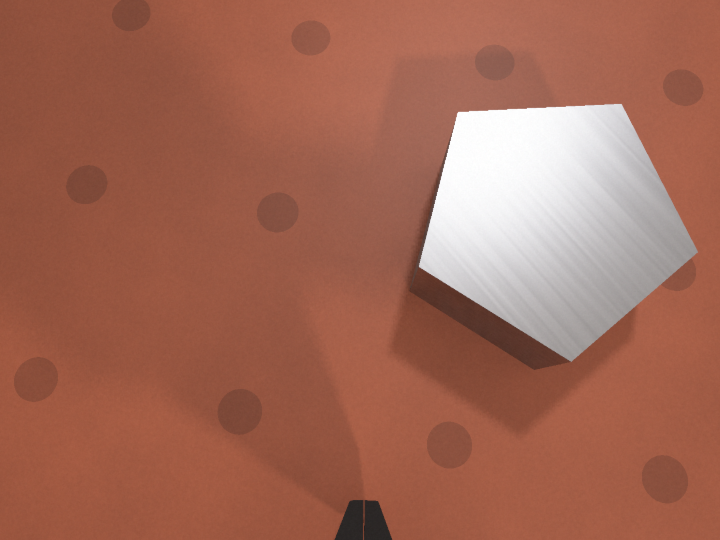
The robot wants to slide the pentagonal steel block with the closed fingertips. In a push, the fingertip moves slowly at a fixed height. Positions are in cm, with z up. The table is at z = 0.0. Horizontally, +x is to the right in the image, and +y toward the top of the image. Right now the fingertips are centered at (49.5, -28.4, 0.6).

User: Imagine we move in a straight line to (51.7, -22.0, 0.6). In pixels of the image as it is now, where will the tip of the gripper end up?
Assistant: (465, 204)

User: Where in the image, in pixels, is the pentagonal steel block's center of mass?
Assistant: (535, 233)

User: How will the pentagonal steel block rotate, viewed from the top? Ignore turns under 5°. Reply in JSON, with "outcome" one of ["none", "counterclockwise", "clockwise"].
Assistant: {"outcome": "clockwise"}
